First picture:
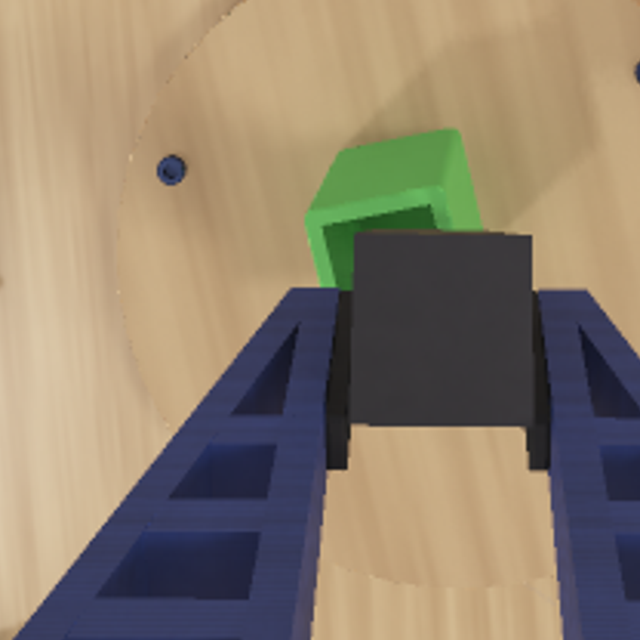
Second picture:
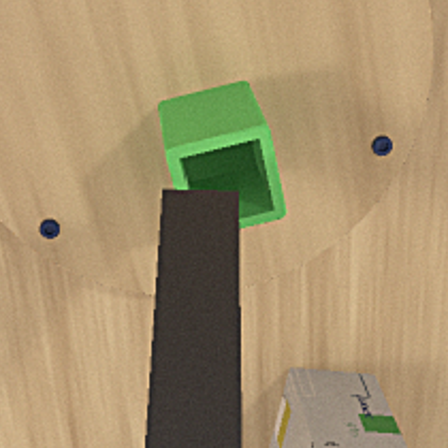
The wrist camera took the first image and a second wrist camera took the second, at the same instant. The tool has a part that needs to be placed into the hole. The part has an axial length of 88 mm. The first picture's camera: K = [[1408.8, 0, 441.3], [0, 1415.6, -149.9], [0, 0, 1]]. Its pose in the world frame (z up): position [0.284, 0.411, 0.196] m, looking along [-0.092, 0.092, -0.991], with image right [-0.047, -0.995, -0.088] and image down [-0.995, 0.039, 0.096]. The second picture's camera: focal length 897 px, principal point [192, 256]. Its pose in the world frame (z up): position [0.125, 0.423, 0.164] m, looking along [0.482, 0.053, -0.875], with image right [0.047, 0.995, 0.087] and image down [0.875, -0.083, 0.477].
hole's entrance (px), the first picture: [388, 269]
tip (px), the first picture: [427, 283]
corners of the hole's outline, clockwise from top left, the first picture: [321, 225], [430, 204], [456, 312], [347, 333]
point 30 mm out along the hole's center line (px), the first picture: [359, 360]
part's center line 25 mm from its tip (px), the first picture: [430, 292]
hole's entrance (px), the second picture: [227, 185]
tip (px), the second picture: [199, 216]
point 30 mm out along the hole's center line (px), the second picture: [248, 253]
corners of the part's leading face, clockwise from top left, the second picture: [162, 188], [239, 190], [235, 242], [163, 240]
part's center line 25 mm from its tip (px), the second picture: [197, 316]
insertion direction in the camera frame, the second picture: [-0.09, -0.48, 0.87]
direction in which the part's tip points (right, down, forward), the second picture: [0.03, -0.75, 0.66]
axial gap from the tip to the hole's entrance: 10.0 mm
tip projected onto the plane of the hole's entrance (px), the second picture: [195, 195]
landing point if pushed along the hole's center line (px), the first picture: [433, 256]
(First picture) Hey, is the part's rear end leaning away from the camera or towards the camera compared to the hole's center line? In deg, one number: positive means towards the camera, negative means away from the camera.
21.2
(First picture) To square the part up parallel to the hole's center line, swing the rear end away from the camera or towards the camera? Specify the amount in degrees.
21.2 deg away
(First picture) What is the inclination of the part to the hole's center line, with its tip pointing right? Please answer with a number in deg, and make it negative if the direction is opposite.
-0.6
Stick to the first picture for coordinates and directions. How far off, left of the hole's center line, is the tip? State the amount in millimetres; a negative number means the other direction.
-6.0
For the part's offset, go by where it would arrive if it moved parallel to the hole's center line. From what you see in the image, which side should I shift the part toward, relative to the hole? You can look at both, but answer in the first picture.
The left
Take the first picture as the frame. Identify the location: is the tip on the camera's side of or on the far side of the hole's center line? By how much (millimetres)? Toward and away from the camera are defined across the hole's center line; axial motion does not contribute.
3.8 mm to the camera's side
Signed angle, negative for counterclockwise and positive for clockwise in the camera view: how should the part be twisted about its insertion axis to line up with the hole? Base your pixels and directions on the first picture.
-13.2°
